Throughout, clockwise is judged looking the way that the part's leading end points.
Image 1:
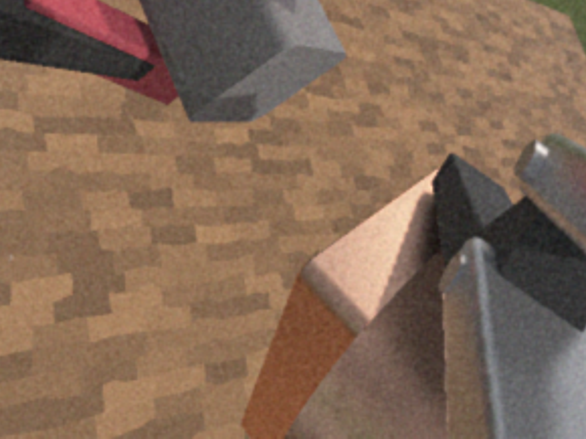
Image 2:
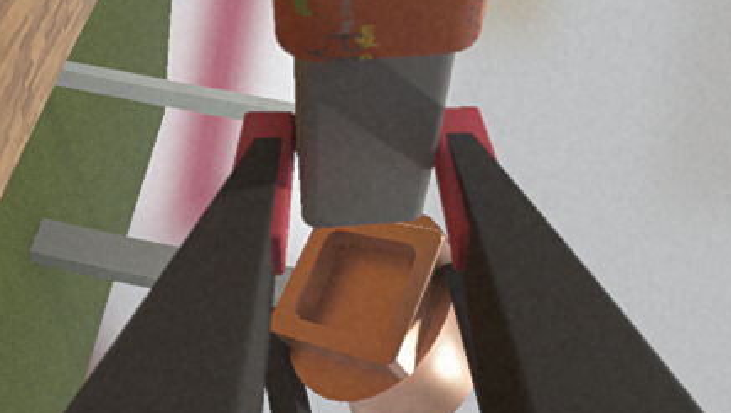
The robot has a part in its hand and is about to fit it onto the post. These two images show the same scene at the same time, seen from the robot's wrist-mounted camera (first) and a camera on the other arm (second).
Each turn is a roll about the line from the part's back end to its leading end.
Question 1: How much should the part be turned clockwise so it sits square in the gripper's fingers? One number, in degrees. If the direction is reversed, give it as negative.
28.6
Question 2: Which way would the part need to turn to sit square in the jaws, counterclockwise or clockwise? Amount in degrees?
clockwise, 28.6°
